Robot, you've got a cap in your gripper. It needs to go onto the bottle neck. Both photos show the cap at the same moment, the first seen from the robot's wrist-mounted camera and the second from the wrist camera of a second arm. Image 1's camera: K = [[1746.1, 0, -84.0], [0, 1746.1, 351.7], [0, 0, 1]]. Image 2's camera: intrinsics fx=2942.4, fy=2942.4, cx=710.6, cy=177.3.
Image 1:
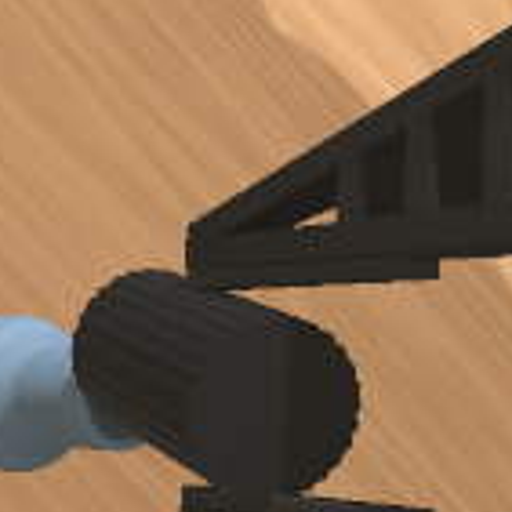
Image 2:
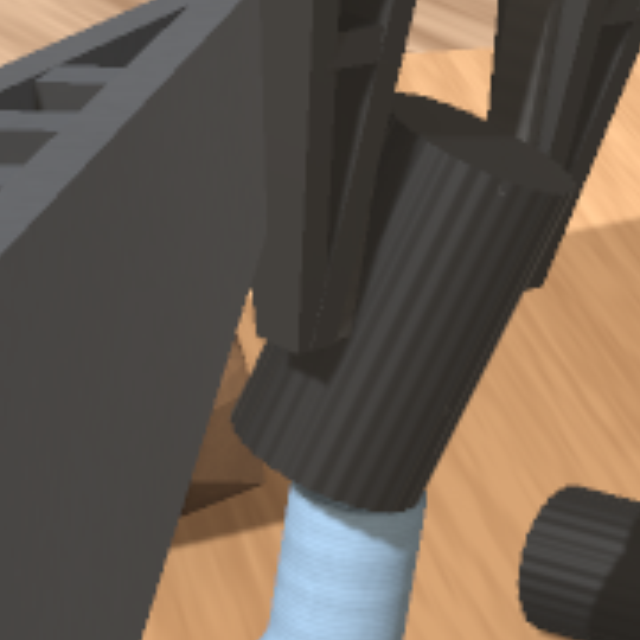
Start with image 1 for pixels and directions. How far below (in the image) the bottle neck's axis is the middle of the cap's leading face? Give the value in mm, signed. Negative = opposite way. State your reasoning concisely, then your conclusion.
Leading end at [146, 348], bottle neck at [124, 398]
Gap along the axis ≈ 3.9 mm
Pushed straight on, it lands at [125, 348]
Its miss has a component of 49.6 px toward the top of the picture
Scale that way ≈ 9.42 px/mm
Offset = 49.6 / 9.42 = 5.3 mm
=> -5.3
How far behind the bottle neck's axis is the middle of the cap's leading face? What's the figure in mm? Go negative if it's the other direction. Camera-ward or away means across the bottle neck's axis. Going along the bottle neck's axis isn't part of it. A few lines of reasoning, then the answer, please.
Image 1: leading end at [146, 348], bottle neck at [124, 398]
Image 2: leading end at [325, 457], bottle neck at [360, 486]
Let g be the gap along the axis, d the offset away from image 1's camera, and s the offset downward in image 1
s ≈ -5.3 mm
In image 1 it looks 2.1 mm out along the axis: 0.56 g + 0.83 d + 0.02 s = 2.1
In image 2 it looks 1.9 mm out along the axis: 0.92 g + 0.24 d + 0.32 s = 1.9
Solving: g = 3.9 mm, d = 0.0 mm
=> 0.0
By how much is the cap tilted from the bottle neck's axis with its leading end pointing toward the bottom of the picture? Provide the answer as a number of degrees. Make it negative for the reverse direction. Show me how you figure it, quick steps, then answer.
Leading end at [146, 348]
20 mm back along its center line: [229, 388]
If it were straight, that would be at [269, 347]
The difference has a component of 41.7 px toward the bottom of the picture
At about 10.67 px/mm, that's 41.7 / 10.67 = 3.9 mm
Its back end leans asin(3.9 / 20) = 11° that way, so its leading end points toward the top of the picture
=> -11
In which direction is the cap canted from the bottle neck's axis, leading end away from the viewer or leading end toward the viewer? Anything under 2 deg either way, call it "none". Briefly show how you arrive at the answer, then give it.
Leading end at [146, 348]
20 mm back along its center line: [229, 388]
If it were straight, that would be at [269, 347]
The difference has a component of 34.4 px toward the viewer
At about 8.55 px/mm, that's 34.4 / 8.55 = 4.0 mm
Its back end leans asin(4.0 / 20) = 12° that way, so its leading end points away from the viewer
=> away
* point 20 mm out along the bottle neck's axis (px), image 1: [242, 402]
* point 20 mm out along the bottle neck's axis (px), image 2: [396, 262]
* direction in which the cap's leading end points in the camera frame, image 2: [-0.45, 0.87, 0.21]
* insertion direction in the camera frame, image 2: [-0.18, 0.94, 0.28]
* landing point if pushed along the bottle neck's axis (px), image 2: [318, 500]
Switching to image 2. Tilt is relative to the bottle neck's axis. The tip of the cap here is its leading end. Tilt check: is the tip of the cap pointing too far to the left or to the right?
left
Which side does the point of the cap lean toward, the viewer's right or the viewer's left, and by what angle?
The viewer's left, 16°
